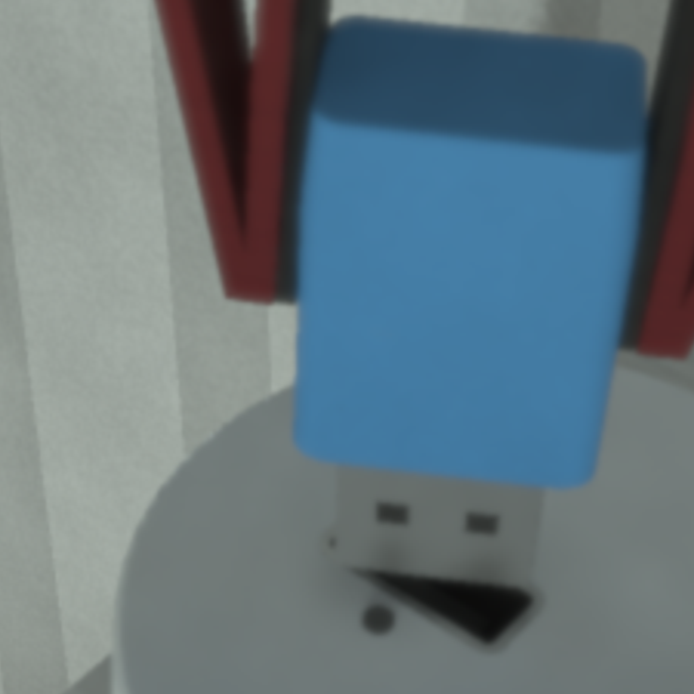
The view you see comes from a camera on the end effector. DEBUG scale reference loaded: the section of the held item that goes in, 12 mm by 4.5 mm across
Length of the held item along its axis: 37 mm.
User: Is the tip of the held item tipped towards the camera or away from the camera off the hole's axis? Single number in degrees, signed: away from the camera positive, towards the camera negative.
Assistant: 5
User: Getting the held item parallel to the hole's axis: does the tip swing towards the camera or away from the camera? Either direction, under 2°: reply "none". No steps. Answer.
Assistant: towards
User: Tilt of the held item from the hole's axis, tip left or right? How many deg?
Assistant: right, 1°
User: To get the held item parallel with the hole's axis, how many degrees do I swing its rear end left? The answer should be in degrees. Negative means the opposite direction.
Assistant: -1
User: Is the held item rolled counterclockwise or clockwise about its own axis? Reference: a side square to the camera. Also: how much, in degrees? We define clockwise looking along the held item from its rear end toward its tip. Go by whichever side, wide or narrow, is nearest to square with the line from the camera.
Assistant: 0°
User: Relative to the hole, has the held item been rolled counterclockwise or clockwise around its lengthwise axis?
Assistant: counterclockwise
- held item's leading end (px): (434, 549)
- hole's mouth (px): (430, 571)
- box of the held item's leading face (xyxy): [332, 509, 533, 590]
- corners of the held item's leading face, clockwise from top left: (341, 509), (533, 531), (529, 590), (332, 567)
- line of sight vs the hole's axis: 43°
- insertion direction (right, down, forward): [-0.08, 0.82, 0.56]
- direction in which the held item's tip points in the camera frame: [-0.06, 0.77, 0.63]
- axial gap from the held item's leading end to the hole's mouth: 1.9 mm
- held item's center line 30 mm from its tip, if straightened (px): (483, 154)
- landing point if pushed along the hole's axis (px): (431, 571)
